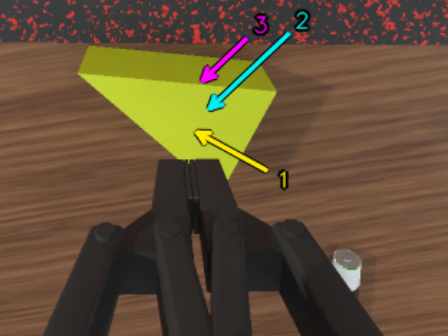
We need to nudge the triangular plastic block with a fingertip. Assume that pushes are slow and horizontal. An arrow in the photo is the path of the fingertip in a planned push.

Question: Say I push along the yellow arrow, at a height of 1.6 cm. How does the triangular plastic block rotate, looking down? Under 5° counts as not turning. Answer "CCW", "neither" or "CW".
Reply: CW
